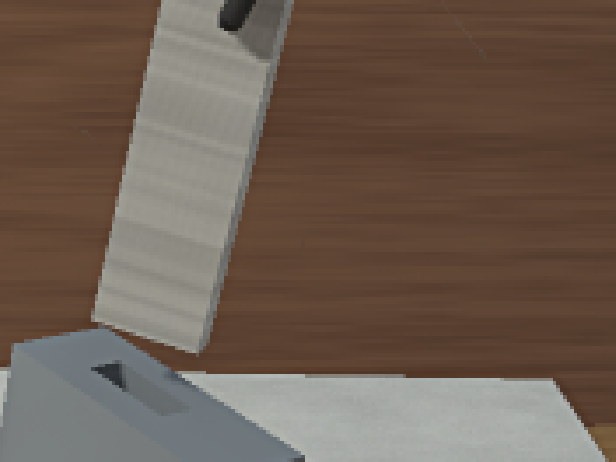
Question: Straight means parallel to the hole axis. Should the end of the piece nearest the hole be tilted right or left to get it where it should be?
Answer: right

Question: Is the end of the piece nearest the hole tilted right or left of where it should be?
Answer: left

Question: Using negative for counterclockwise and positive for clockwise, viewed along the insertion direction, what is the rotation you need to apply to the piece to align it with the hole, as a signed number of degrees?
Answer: +31.3°

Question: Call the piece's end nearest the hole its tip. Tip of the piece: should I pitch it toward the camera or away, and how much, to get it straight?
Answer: Away, 2.9°

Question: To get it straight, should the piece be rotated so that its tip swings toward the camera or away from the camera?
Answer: Away from the camera

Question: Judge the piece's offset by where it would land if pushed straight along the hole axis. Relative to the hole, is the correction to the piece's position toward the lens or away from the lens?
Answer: Toward the lens

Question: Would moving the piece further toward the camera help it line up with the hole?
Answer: Yes
